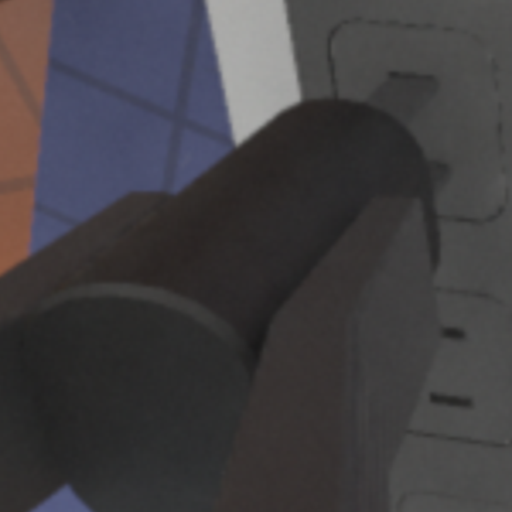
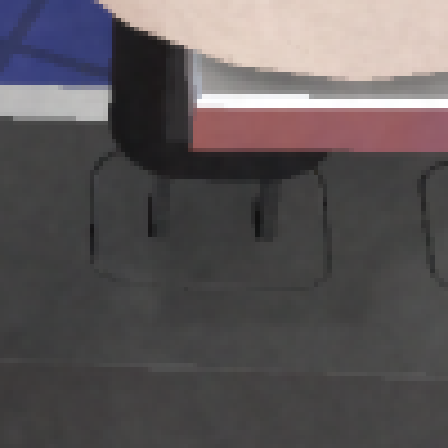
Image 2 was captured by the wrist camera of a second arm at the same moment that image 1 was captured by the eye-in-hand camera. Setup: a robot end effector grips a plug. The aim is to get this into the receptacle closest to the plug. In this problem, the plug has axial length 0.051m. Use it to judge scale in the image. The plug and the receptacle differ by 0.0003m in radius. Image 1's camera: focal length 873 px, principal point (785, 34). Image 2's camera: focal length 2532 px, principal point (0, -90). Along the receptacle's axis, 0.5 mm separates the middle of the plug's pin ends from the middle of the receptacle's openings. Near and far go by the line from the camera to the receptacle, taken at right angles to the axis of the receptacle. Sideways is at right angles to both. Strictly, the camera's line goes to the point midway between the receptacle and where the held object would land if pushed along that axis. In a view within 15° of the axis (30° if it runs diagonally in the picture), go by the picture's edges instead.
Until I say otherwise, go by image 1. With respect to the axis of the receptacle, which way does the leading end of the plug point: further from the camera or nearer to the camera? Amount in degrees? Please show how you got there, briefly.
Leading end at (423, 125)
50 mm back along its center line: (159, 423)
If it were straight, that would be at (91, 413)
The difference has a component of 33.1 px nearer to the camera
At about 8.66 px/mm, that's 33.1 / 8.66 = 3.8 mm
Its tail end leans asin(3.8 / 50) = 4° that way, so its leading end points further from the camera
Final answer: Further, 4°
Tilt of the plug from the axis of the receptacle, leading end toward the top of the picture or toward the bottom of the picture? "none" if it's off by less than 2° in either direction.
Up
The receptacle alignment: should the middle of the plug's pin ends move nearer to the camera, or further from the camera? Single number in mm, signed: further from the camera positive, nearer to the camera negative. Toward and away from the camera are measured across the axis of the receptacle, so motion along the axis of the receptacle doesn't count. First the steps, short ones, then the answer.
Image 1: leading end at (423, 125), receptacle at (418, 125)
Image 2: leading end at (212, 221), receptacle at (209, 218)
Let g be the gap along the axis, d the offset away from image 1's camera, and s the offset downward in image 1
s ≈ 0.4 mm
In image 1 it looks -0.4 mm out along the axis: 0.64 g + 0.77 d = -0.4
In image 2 it looks 0.4 mm across the axis (right is positive): -0.74 d - 0.67 s = 0.4
Solving: g = 0.5 mm, d = -0.9 mm
Final answer: +0.9
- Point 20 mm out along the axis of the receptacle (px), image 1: (324, 206)
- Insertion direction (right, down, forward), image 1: [0.13, -0.35, 0.93]
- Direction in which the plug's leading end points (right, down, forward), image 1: [0.02, -0.36, 0.93]
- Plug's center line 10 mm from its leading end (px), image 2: (217, 168)
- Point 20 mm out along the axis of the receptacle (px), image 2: (220, 96)
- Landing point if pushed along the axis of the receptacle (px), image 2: (212, 224)
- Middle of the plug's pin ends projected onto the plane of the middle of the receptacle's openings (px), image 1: (425, 123)
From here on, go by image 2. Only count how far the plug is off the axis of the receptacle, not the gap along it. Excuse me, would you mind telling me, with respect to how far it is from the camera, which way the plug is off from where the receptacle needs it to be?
Too near the camera
